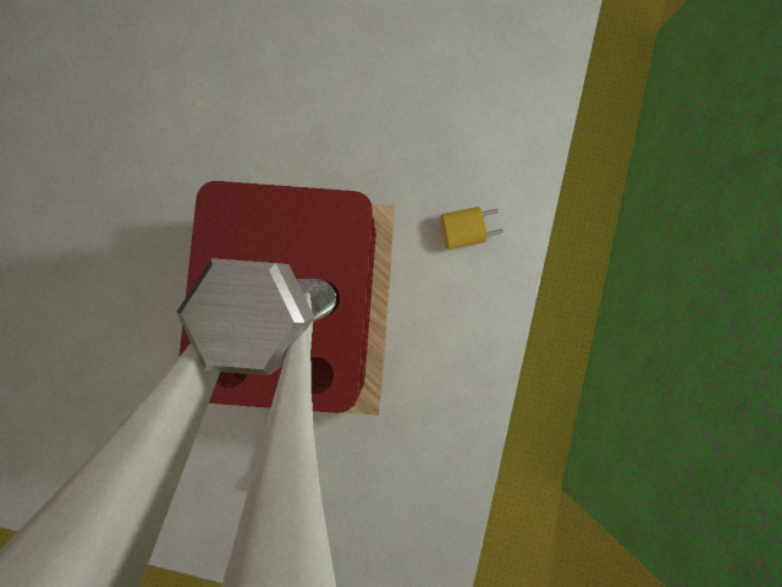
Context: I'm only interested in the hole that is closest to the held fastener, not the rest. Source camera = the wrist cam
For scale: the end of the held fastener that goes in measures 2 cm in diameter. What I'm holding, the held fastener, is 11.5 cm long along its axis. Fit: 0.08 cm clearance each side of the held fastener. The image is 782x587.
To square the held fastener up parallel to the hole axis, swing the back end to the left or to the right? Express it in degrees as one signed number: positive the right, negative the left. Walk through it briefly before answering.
Tip at [317, 298]
50 mm back along its center line: [293, 304]
If it were straight, that would be at [298, 290]
The difference has a component of 4.8 px to the left
At about 2.47 px/mm, that's 4.8 / 2.47 = 1.9 mm
Its back end leans asin(1.9 / 50) = 2° that way, so its tip points to the right
Final answer: 2

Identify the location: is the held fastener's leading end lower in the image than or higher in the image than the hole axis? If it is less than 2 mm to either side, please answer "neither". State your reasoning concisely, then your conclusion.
Tip at [317, 298], hole at [321, 298]
Gap along the axis ≈ 38.2 mm
Pushed straight in, it lands at [327, 302]
Its miss has a component of 4.5 px toward the bottom of the picture
Scale that way ≈ 1.71 px/mm
Offset = 4.5 / 1.71 = 2.6 mm
Final answer: Lower

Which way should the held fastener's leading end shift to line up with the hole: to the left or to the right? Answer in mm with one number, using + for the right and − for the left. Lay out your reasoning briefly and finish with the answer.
Tip at [317, 298], hole at [321, 298]
Gap along the axis ≈ 38.2 mm
Pushed straight in, it lands at [327, 302]
Its miss has a component of 5.5 px to the right
Scale that way ≈ 1.71 px/mm
Offset = 5.5 / 1.71 = 3.2 mm
Final answer: -3.2

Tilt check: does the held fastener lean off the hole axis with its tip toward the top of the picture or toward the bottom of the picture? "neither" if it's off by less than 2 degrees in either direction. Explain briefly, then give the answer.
Tip at [317, 298]
50 mm back along its center line: [293, 304]
If it were straight, that would be at [298, 290]
The difference has a component of 13.7 px toward the bottom of the picture
At about 2.47 px/mm, that's 13.7 / 2.47 = 5.5 mm
Its back end leans asin(5.5 / 50) = 6° that way, so its tip points toward the top of the picture
Final answer: Up
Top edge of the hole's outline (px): [321, 280]
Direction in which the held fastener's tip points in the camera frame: [0.04, -0.04, 1.00]
